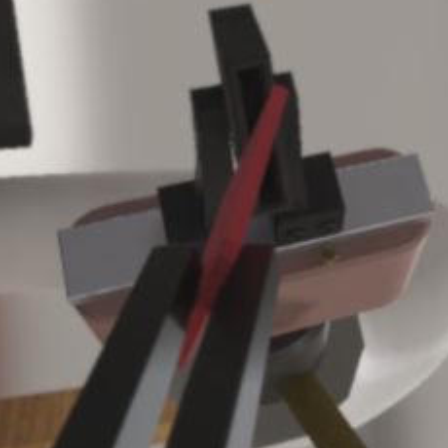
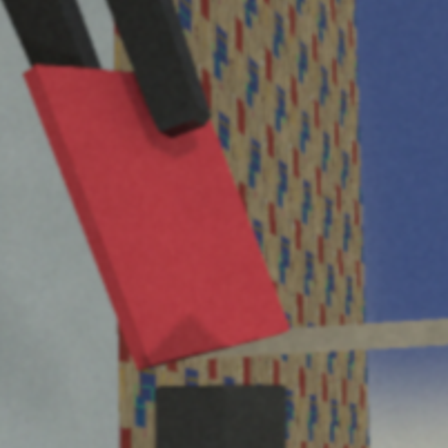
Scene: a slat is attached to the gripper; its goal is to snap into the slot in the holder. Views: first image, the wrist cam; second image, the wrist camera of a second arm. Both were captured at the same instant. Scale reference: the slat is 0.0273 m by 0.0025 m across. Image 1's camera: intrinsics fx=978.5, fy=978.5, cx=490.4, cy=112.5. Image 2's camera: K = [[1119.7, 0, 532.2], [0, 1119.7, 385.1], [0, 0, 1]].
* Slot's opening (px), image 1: (260, 140)
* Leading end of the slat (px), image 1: (254, 146)
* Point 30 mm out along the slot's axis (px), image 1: (293, 240)
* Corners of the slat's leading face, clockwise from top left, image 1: (274, 83), (288, 89), (235, 204), (222, 199)
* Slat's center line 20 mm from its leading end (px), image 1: (229, 222)
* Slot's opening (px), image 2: (228, 385)
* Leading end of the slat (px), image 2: (220, 349)
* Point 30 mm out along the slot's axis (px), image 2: (227, 152)
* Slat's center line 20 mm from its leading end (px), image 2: (165, 205)
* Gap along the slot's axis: 5 mm
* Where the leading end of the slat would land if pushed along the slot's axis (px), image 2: (220, 385)
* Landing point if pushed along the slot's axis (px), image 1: (250, 132)
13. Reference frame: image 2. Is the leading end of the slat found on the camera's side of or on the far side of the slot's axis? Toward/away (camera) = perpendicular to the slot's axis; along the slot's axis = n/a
Far side
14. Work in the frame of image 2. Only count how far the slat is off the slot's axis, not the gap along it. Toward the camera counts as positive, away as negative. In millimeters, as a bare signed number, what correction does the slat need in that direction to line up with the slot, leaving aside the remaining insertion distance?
2
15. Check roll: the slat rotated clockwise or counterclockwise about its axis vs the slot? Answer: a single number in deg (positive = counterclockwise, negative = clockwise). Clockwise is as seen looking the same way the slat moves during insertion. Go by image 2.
-27
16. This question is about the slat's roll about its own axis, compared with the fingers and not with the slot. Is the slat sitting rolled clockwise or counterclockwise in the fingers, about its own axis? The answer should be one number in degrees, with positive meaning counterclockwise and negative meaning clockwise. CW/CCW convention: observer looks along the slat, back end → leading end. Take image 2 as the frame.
-27
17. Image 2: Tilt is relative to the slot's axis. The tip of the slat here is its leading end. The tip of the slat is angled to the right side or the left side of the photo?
It is angled to the right side.
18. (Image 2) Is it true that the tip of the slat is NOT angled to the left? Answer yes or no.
yes
